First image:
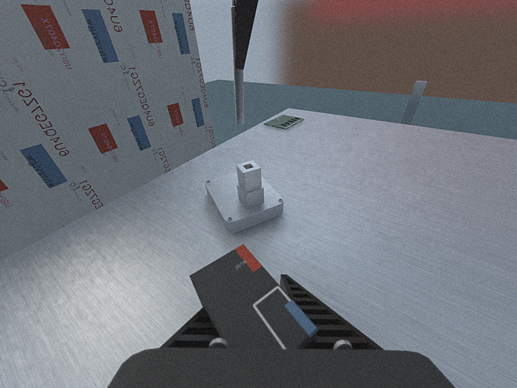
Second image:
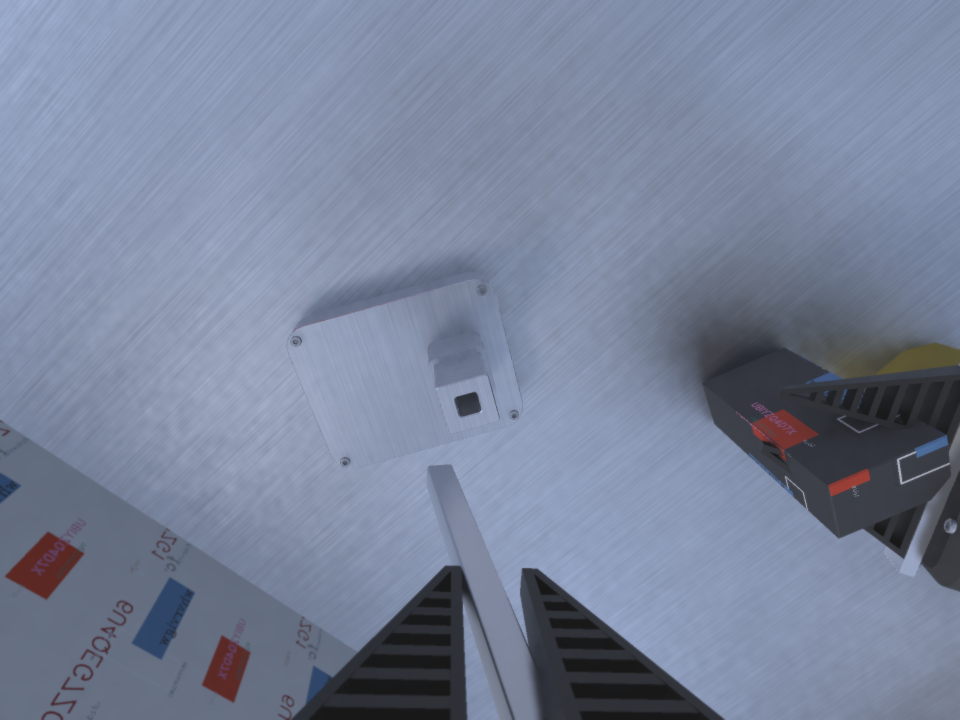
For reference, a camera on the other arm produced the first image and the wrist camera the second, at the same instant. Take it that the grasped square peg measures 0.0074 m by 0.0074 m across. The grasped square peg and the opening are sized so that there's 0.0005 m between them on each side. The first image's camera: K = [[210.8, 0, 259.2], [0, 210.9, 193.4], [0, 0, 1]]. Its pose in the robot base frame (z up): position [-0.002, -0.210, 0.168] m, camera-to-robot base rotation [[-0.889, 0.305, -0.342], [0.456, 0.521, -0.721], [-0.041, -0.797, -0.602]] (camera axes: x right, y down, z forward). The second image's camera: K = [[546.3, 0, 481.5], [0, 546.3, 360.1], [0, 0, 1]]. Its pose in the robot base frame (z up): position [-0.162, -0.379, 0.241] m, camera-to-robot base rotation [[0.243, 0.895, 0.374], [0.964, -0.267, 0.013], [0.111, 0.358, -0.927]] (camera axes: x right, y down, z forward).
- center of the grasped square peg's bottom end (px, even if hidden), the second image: (439, 475)
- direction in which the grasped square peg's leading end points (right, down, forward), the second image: [-0.26, -0.31, 0.92]
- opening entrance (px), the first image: (248, 166)
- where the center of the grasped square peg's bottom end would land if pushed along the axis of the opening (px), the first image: (243, 161)
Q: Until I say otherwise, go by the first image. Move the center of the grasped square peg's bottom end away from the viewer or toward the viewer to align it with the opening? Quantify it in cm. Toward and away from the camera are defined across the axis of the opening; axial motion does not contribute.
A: toward, 1.19 cm
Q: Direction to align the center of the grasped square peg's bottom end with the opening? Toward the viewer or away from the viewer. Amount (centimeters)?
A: toward, 1.19 cm
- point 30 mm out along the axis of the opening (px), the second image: (476, 446)
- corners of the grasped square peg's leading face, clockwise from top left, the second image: (428, 466), (450, 464), (449, 484), (427, 486)
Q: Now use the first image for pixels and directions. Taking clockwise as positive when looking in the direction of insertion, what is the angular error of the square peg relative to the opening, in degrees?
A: 18°
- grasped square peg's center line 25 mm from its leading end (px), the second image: (457, 524)
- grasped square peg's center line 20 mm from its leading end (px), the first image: (239, 101)
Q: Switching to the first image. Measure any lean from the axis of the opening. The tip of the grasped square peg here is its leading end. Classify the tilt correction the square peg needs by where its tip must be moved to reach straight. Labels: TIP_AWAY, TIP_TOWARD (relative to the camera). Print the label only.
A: TIP_TOWARD
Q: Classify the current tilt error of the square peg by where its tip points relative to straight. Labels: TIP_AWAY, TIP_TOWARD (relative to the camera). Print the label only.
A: TIP_AWAY
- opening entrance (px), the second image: (468, 405)
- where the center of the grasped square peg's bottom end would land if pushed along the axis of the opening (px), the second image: (434, 413)
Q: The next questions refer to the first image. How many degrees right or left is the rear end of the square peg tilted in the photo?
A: 3° right.
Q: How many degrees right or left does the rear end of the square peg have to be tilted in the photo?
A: 3° left.
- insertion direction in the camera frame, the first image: [0.04, 0.80, 0.60]
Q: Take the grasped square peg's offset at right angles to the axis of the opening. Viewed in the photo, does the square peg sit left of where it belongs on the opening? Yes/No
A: Yes
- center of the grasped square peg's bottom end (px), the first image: (240, 122)
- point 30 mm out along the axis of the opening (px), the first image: (246, 138)
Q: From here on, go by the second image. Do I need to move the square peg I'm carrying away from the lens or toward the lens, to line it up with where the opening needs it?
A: I need to move it toward the lens.
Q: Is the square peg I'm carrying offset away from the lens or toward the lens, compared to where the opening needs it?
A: It's offset away from the lens.
